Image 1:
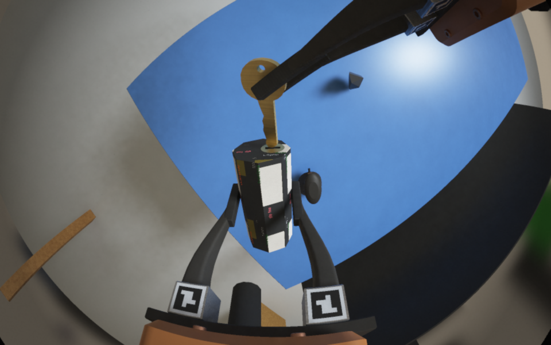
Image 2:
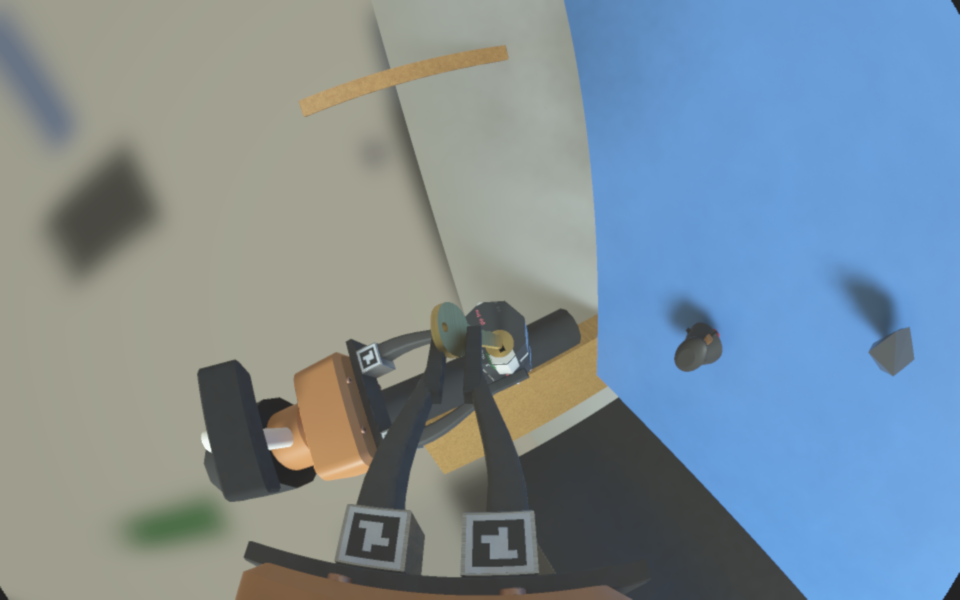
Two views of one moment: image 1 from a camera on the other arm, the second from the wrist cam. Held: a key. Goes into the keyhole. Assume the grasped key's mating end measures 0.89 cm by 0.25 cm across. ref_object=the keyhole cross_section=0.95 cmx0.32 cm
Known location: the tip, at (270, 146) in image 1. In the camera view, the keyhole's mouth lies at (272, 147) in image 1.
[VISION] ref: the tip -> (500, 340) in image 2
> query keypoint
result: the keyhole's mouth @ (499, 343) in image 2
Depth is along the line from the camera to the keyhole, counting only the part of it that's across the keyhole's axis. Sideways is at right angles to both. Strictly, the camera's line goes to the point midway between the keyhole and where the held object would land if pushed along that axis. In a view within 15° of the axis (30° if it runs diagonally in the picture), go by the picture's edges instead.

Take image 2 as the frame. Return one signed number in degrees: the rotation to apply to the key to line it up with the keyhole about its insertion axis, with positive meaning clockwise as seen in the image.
-16.5
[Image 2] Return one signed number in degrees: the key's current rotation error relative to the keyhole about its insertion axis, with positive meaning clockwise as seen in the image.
16.5
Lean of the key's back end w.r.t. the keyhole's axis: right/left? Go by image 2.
Left
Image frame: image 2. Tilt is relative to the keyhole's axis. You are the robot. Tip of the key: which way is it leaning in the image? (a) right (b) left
a
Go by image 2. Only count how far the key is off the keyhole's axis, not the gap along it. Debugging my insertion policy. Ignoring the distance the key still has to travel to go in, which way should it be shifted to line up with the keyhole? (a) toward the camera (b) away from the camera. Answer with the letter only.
a
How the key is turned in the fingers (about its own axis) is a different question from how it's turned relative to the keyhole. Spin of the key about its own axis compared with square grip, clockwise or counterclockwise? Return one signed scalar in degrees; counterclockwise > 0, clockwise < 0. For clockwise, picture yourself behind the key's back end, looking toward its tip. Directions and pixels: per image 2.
7.8
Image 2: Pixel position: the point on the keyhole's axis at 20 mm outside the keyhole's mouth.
(493, 333)
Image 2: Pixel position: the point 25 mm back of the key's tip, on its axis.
(476, 335)
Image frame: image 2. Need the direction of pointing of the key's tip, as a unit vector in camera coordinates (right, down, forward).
[0.51, 0.21, 0.84]
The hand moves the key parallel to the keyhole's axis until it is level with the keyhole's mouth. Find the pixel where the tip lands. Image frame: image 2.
(500, 340)
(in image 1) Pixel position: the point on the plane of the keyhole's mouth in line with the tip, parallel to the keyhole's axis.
(271, 147)
